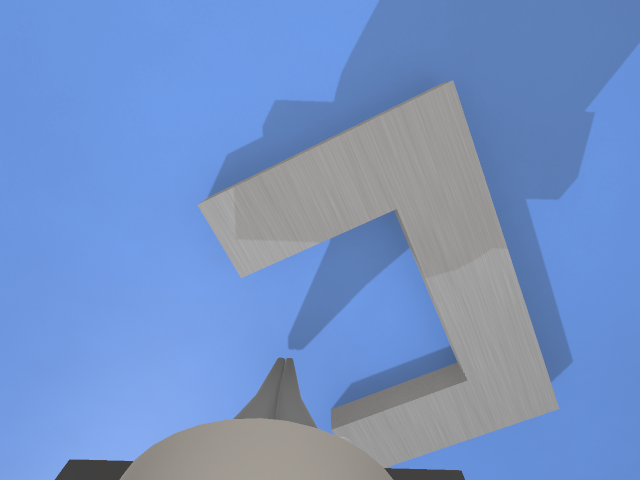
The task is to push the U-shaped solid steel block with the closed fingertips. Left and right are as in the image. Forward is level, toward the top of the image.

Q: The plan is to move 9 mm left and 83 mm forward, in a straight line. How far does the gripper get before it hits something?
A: About 37 mm

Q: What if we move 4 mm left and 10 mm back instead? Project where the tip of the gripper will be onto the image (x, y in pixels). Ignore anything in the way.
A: [275, 385]

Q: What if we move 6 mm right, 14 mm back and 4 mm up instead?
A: [300, 402]
